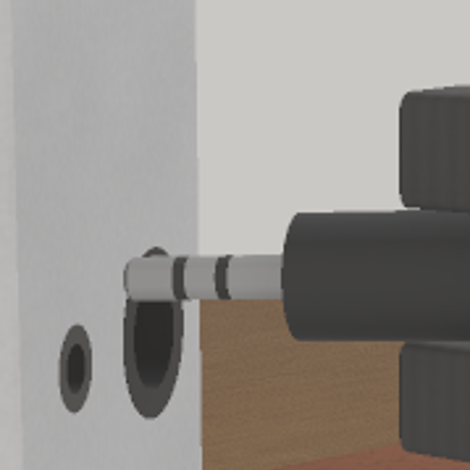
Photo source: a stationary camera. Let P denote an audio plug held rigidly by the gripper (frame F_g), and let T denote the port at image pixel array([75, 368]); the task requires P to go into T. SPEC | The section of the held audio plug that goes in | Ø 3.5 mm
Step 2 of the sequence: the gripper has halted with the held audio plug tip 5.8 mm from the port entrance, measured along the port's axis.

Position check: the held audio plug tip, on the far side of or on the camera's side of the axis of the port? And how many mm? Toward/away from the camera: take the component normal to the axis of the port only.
Camera's side, 4 mm
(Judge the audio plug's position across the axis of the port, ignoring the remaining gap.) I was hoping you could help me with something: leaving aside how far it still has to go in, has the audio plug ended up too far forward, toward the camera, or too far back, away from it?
forward
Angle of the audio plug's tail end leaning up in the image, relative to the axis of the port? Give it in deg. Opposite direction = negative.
+1.9
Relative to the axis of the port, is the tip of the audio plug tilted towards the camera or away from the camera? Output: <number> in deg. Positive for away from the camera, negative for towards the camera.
-1.1
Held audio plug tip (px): (128, 278)
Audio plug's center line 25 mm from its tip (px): (442, 275)
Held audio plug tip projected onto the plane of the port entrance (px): (61, 277)
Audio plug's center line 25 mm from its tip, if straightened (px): (440, 286)
